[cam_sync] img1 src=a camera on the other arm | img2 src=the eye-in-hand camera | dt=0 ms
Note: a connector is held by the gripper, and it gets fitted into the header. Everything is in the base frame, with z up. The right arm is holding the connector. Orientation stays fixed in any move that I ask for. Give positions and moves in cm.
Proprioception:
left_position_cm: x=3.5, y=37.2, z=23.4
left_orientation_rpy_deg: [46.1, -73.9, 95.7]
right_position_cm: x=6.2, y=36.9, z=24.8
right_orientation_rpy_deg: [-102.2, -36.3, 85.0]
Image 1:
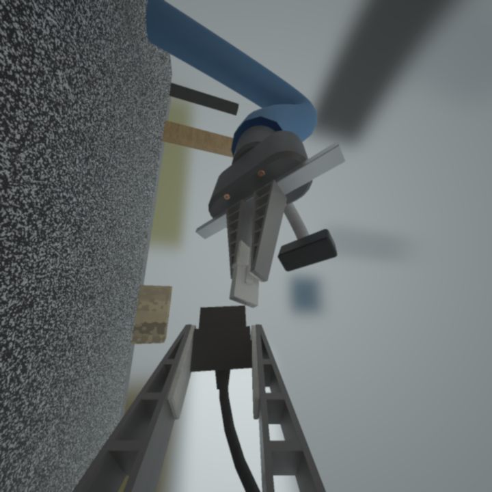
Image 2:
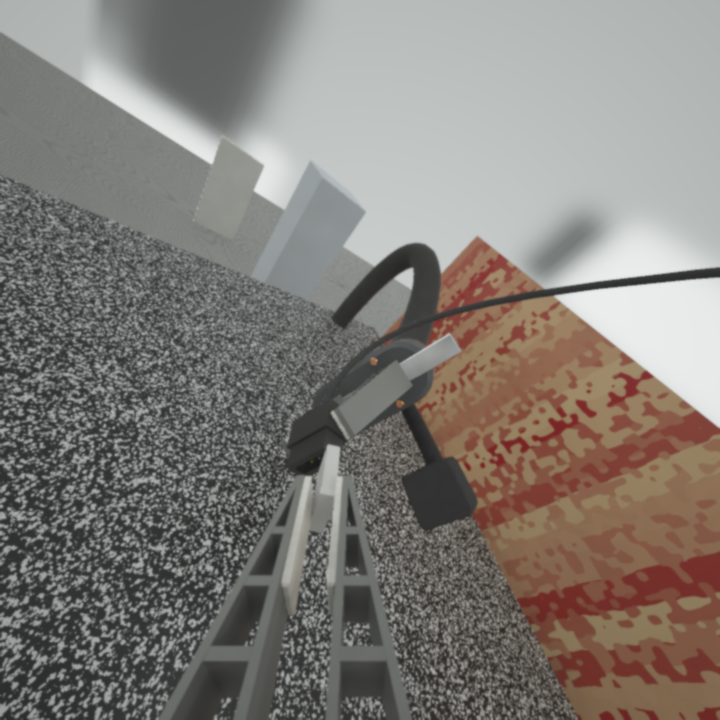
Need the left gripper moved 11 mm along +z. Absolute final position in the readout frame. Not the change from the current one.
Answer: x=3.5, y=37.2, z=24.5
